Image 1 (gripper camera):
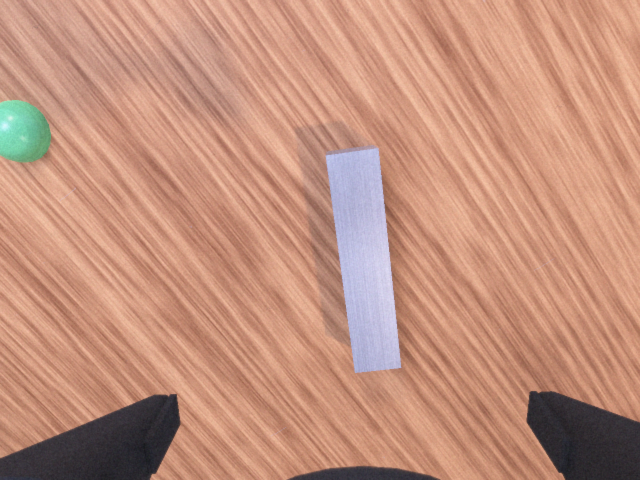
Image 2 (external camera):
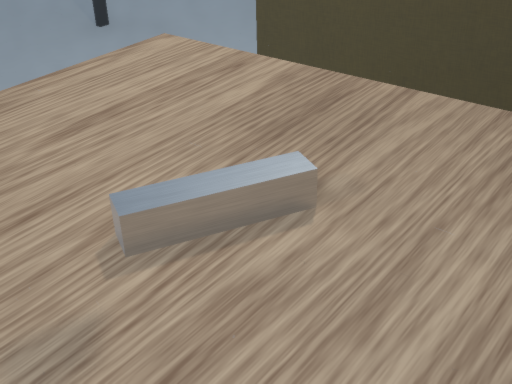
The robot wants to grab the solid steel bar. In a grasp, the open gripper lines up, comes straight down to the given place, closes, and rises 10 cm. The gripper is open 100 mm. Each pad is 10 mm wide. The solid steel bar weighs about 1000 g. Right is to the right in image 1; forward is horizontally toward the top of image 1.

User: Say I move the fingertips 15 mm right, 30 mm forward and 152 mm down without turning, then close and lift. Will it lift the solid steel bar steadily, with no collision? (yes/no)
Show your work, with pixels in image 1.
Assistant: Open fingertips: [283, 206] and [451, 202]
Their height above the table: 22 mm
Way in: clear.
The fingers overlap it by 9 mm from their tips.
Width at the pads: 30 mm
Once gripped, the pads press on it head-on.
Weight: about 1000 g
Center of mass: [364, 260], 38 mm horizontally from the middle of where it's gripped
That's more twist than the pads can resist.
Answer: no
